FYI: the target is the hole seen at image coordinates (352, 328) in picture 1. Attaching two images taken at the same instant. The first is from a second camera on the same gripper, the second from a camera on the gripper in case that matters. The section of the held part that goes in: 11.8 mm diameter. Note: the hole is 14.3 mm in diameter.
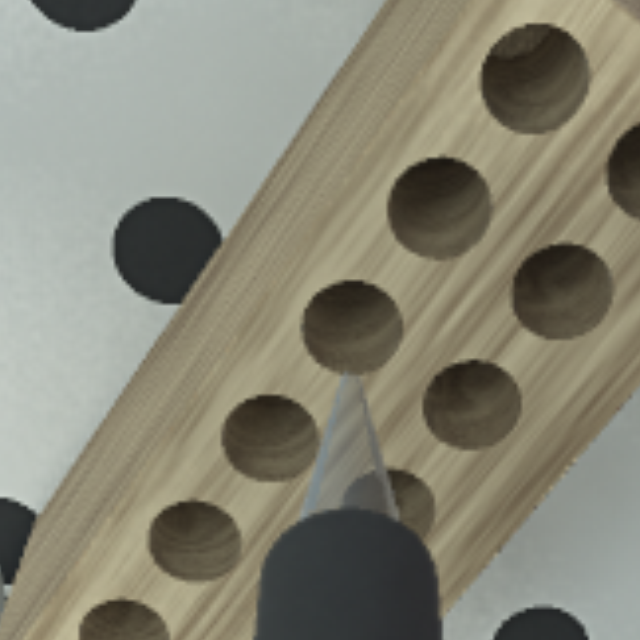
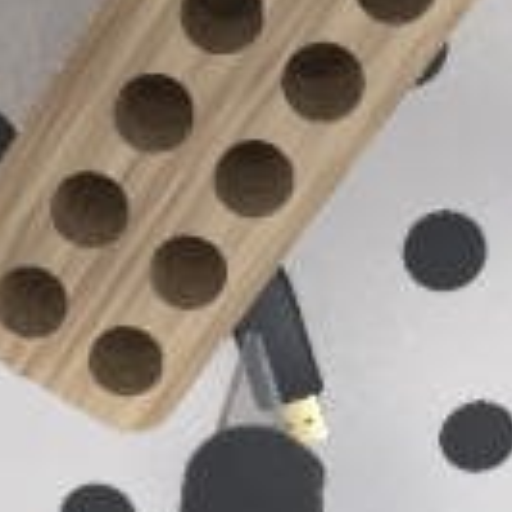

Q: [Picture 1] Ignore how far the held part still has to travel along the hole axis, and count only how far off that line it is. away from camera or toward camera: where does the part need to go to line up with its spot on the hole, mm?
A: away from camera, 11.8 mm
